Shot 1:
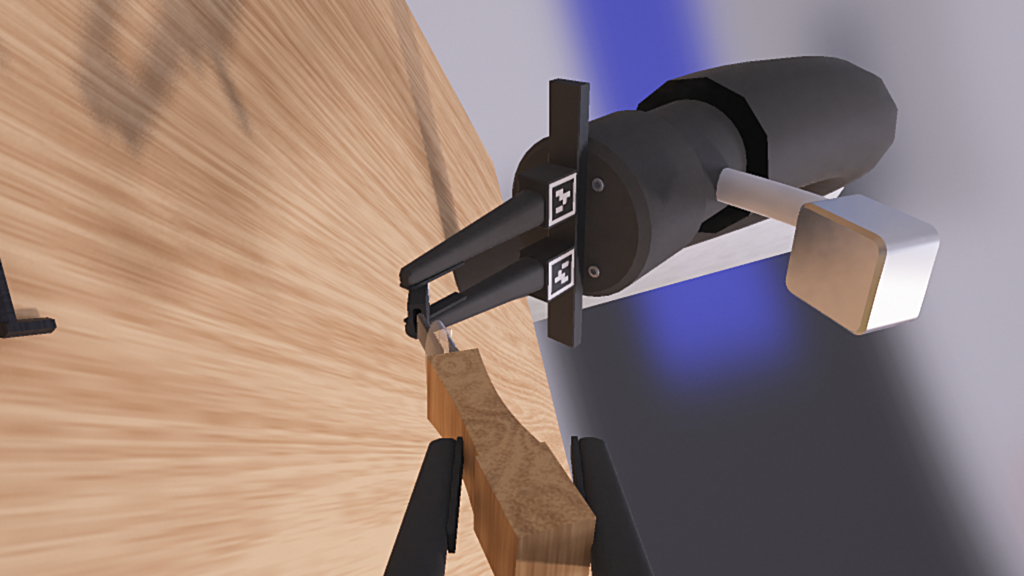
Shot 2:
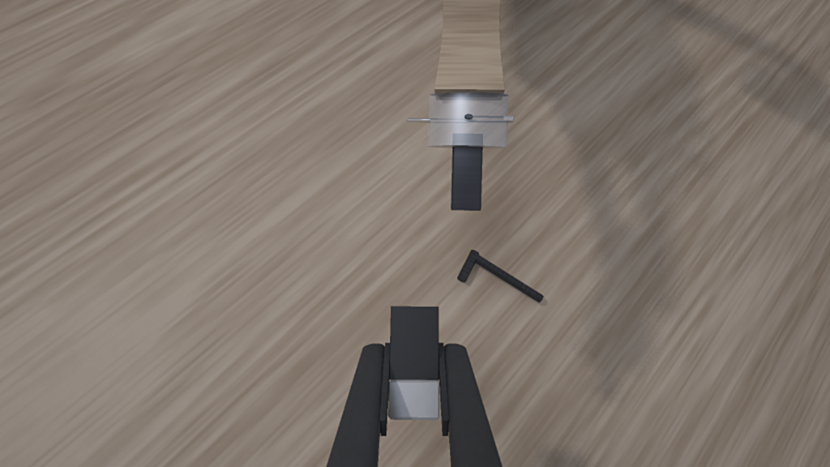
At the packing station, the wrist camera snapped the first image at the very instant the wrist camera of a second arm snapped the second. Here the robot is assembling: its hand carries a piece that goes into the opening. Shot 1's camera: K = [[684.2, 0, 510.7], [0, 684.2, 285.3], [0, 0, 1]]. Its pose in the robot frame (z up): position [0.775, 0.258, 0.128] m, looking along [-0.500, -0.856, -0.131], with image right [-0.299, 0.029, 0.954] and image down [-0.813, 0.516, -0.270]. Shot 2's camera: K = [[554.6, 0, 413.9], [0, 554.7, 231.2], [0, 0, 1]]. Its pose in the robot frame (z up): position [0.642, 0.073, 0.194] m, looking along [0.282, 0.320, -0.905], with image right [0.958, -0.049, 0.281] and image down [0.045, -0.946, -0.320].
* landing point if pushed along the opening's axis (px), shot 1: [423, 283]
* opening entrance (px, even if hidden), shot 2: [414, 307]
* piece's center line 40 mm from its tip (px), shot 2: [470, 37]

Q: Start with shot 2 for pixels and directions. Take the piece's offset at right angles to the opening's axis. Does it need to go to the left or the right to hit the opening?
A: left

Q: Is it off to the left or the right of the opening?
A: right

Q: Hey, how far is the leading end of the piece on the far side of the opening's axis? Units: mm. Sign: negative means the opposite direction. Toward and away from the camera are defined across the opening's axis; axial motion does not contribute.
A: -2.1

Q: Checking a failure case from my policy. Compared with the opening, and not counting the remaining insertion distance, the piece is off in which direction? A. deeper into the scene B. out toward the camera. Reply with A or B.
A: B
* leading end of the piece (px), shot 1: [420, 325]

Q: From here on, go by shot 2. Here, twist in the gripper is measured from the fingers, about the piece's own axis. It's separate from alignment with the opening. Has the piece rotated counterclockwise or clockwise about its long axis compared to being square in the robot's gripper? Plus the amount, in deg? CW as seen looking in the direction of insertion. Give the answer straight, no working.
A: clockwise, 3 degrees
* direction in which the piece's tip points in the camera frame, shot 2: [-0.02, 1.00, 0.02]
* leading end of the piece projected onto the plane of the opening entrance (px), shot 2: [467, 306]
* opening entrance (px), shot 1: [417, 320]
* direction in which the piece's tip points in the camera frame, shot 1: [-0.37, -0.41, 0.83]
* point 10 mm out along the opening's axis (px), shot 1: [416, 339]
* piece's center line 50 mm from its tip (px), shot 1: [489, 450]

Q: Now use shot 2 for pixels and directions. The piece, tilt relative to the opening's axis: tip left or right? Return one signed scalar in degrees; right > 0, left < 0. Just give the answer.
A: -2

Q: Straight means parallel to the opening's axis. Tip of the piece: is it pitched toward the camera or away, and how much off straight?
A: Away, 17°

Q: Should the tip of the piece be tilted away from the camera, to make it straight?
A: No
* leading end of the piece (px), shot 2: [465, 210]
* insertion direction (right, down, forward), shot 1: [-0.08, -0.46, 0.88]

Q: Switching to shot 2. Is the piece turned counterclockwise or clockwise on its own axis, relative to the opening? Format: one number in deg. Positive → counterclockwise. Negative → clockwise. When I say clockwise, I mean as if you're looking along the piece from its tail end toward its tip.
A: -4
